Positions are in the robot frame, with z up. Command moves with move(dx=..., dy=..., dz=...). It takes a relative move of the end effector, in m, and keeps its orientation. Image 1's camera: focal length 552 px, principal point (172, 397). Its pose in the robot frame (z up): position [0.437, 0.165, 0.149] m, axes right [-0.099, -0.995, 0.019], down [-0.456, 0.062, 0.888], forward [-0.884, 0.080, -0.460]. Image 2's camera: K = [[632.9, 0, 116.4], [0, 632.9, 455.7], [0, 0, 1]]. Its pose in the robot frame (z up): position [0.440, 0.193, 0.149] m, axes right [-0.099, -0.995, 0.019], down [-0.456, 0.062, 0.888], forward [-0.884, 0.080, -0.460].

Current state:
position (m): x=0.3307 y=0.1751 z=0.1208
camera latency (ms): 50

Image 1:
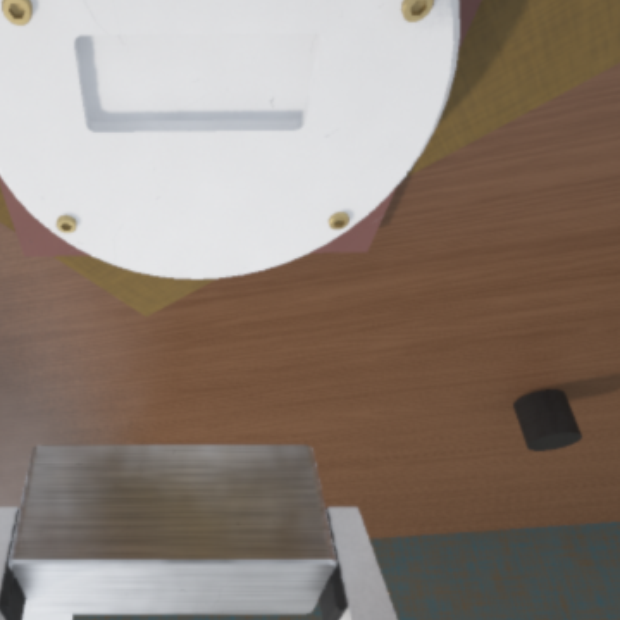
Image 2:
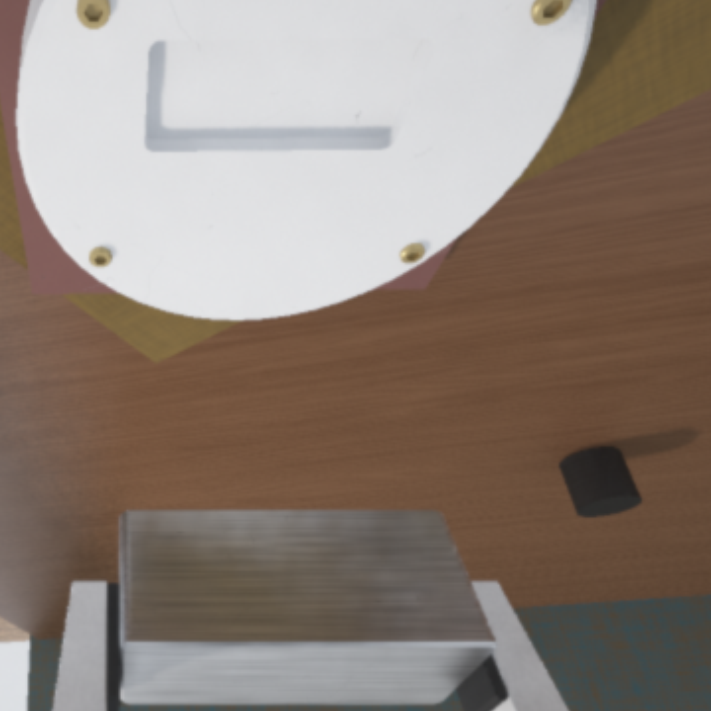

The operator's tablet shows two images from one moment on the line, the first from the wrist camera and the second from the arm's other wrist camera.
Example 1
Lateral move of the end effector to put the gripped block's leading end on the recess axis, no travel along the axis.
move(dx=0.0266, dy=-0.0102, dz=0.0000)

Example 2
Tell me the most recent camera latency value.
50 ms
